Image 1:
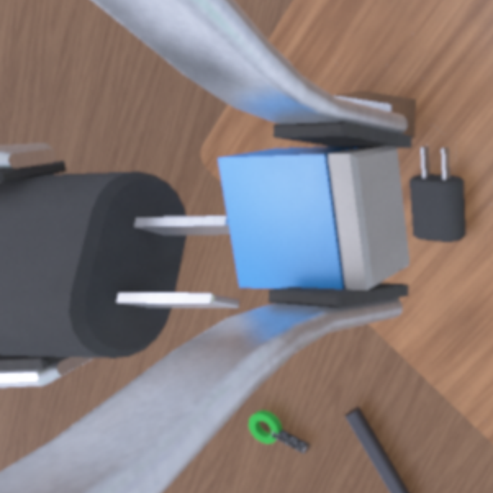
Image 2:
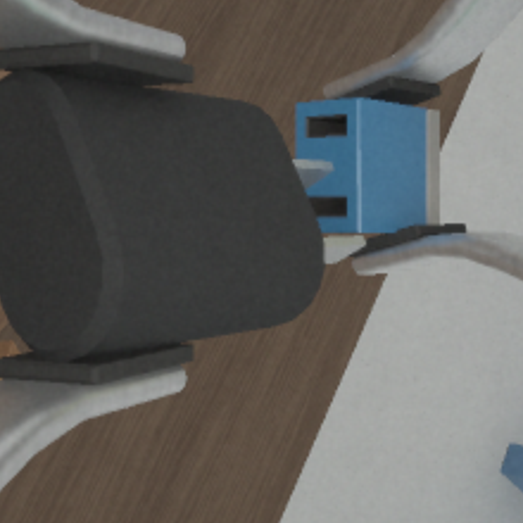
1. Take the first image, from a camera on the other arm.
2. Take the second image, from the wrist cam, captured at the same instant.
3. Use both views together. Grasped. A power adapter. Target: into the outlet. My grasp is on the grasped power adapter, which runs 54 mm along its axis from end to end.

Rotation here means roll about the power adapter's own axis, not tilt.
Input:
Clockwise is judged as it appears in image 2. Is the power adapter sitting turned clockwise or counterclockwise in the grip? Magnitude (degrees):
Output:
27.4° counterclockwise
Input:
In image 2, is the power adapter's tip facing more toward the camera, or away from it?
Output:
Away
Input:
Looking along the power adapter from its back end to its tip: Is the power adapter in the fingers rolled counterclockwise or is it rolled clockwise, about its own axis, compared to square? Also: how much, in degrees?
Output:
27.4° counterclockwise
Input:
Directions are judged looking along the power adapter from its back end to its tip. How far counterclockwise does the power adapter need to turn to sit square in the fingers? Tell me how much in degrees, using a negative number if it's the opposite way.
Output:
-27.4
